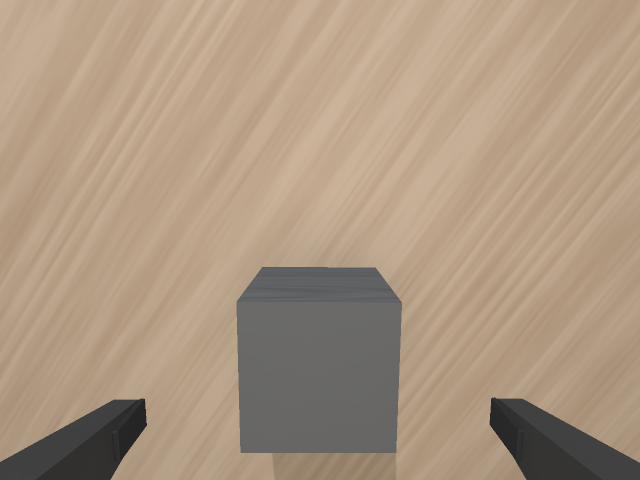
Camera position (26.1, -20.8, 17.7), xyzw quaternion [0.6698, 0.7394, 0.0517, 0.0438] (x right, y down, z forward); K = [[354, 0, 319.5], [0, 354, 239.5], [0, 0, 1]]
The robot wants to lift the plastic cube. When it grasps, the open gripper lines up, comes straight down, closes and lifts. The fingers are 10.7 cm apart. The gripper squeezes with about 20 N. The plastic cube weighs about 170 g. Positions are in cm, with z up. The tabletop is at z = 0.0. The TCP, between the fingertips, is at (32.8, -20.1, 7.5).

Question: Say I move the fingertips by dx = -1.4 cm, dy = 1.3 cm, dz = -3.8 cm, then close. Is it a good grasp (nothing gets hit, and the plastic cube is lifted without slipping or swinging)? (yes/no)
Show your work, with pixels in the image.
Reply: Open fingertips: (222, 327) and (481, 327)
Their height above the table: 3.7 cm
Way in: clear.
The fingers overlap it by 2.1 cm from their tips.
Width at the pads: 5.8 cm
Once gripped, the pads press on it head-on.
Weight: about 170 g
Center of mass: (318, 345), 1.2 cm horizontally from the middle of where it's gripped
The pads can hold that.
Answer: yes

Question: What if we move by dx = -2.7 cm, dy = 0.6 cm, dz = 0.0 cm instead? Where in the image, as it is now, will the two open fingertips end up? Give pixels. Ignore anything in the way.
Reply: (170, 331) and (525, 330)

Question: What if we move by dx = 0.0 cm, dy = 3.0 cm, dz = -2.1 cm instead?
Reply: (255, 384) and (542, 383)

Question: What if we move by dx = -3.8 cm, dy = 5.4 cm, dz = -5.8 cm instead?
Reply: (327, 268) and (558, 268)
